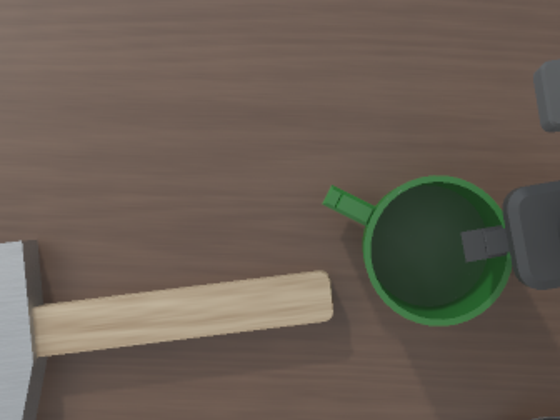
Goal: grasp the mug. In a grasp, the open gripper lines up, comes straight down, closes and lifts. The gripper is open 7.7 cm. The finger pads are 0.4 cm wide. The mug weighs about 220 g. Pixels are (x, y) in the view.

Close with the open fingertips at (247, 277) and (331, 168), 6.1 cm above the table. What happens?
The fingers miss it, and close on air.
